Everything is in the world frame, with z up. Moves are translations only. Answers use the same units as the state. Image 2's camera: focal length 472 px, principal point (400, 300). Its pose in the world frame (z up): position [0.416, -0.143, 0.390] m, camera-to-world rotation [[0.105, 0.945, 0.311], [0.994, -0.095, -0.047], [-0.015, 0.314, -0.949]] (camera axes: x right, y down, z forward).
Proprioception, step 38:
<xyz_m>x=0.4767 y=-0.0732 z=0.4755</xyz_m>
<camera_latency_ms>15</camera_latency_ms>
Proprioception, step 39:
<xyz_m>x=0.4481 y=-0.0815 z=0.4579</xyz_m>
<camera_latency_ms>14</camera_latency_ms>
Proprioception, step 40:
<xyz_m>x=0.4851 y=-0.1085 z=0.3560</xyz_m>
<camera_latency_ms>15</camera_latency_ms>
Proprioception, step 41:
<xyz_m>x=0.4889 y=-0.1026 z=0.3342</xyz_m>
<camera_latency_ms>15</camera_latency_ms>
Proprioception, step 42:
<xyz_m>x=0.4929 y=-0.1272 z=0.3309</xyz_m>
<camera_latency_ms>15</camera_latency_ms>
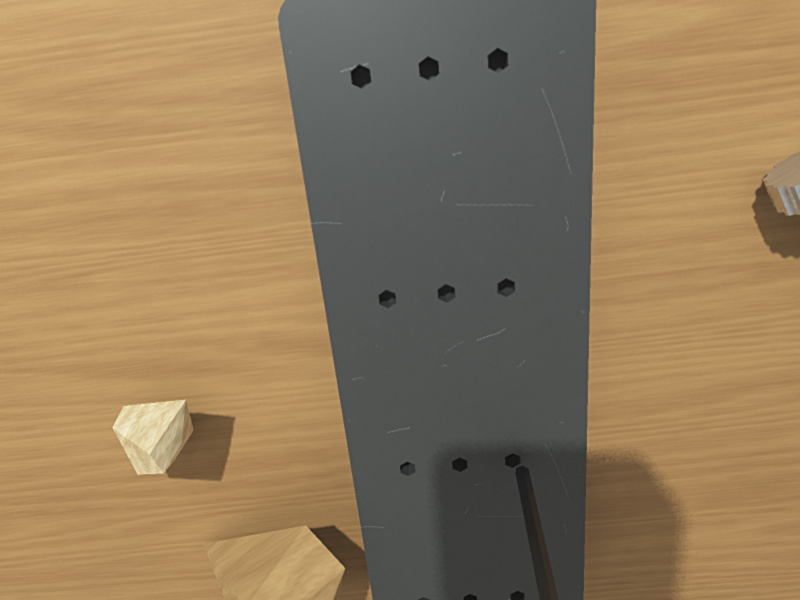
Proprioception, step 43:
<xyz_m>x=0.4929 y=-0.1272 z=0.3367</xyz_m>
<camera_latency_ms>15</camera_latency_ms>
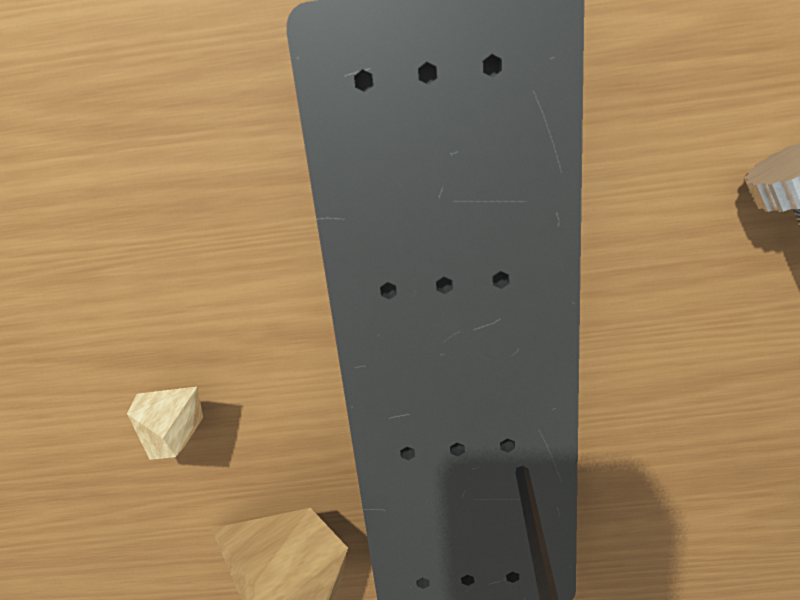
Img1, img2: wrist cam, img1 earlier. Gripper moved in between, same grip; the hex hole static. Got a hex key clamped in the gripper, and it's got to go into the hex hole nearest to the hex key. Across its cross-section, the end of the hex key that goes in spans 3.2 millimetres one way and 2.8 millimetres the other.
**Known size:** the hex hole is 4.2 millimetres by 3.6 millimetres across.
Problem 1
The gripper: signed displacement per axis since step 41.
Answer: x=0.0040 y=-0.0246 z=0.0025
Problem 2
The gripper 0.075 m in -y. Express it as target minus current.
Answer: x=0.0000 y=-0.0750 z=0.0000
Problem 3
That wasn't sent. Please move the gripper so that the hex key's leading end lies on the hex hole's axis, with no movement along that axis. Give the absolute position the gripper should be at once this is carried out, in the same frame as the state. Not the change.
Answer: x=0.4917 y=-0.1288 z=0.3367
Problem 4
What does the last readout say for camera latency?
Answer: 15 ms
